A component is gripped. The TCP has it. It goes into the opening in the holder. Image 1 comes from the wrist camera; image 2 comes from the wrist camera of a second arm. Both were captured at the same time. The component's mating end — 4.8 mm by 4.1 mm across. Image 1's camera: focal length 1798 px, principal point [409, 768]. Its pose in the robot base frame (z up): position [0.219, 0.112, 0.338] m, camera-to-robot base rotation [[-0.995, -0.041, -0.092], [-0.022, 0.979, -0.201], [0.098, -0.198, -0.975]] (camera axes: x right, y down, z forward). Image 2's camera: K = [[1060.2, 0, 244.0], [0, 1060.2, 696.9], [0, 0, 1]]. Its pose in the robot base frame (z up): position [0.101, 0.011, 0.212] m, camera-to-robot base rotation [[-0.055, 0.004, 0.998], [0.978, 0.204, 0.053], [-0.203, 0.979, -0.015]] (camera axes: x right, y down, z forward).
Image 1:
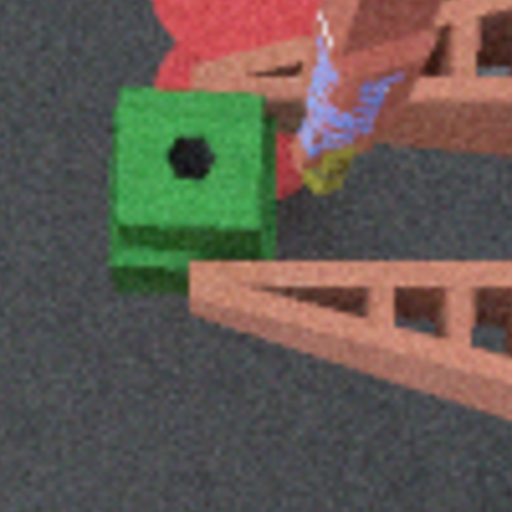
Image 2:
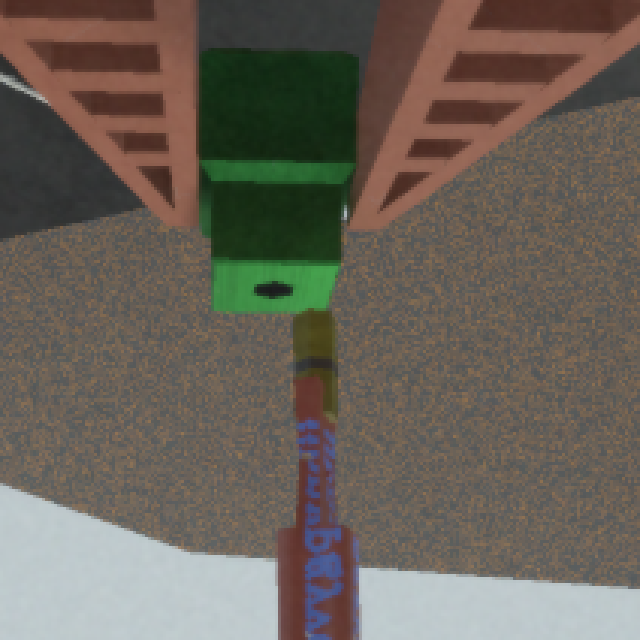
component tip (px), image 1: [322, 173]
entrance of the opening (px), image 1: [191, 157]
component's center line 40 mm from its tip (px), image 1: [380, 17]
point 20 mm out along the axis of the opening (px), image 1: [184, 86]
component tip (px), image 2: [315, 317]
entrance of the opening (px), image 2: [273, 290]
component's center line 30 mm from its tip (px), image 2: [318, 596]
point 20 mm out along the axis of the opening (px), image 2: [272, 457]
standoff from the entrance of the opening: 8 mm
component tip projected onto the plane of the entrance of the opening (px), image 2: [315, 240]
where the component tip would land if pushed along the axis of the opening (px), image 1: [319, 198]
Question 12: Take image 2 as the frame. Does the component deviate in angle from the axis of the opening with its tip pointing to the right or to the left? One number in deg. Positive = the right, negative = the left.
-1
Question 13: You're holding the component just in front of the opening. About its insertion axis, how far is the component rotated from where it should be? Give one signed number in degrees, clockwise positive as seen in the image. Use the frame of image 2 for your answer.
-21°
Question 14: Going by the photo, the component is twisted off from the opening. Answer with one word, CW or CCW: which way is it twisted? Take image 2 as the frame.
CCW
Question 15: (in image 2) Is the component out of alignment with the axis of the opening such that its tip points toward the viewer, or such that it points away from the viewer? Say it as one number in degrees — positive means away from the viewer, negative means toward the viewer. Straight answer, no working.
4
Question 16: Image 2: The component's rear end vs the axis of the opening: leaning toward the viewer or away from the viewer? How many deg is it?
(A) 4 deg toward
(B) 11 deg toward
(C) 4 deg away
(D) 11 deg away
A
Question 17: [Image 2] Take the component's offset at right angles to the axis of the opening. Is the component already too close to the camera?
Yes
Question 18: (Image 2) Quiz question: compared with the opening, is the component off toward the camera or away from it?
Toward it
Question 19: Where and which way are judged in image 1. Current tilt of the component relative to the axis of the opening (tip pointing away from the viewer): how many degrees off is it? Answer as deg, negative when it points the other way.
1
